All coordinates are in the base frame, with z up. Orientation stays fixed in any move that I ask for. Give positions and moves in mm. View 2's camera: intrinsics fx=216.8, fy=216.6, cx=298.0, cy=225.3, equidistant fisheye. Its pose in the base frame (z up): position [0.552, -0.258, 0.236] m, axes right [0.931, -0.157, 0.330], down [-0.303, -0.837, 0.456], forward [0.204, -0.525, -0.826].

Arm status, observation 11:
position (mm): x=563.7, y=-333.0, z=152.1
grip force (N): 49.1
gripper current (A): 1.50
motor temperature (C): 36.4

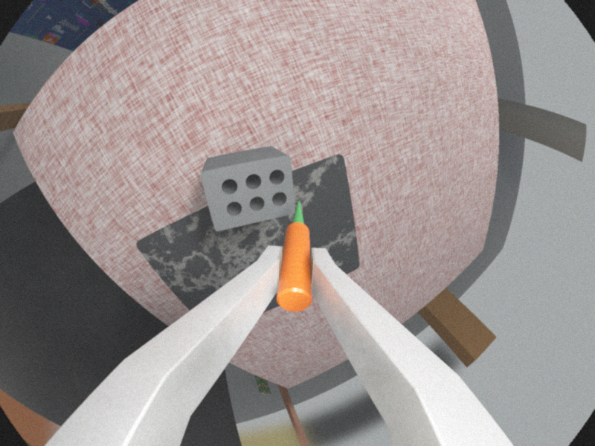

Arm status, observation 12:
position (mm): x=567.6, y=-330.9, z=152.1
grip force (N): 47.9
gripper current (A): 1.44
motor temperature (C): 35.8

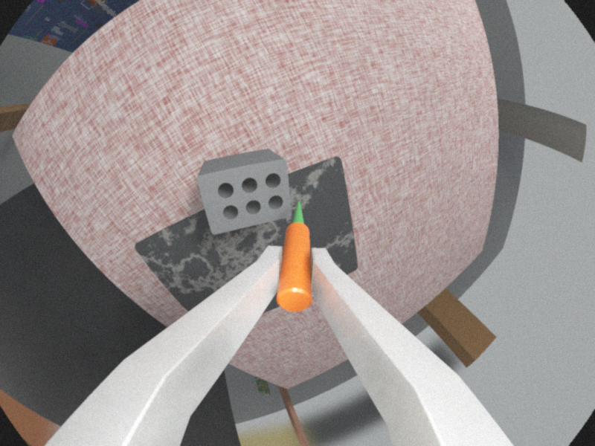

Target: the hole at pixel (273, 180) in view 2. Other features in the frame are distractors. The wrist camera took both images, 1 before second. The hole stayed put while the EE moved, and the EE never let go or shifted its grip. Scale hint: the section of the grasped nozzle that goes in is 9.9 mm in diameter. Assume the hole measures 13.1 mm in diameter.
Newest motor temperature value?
35.8 C
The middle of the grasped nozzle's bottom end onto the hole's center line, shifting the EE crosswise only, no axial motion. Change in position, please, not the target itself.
x=-15.7, y=20.5, z=0.0
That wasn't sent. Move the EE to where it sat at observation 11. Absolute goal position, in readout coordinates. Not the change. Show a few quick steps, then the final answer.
Now at x=567.6, y=-330.9, z=152.1
Move by x=-3.9, y=-2.1, z=0.0
x: 567.6 - 3.9 = 563.7
y: -330.9 - 2.1 = -333.0
z: 152.1 + 0.0 = 152.1
So: x=563.7, y=-333.0, z=152.1
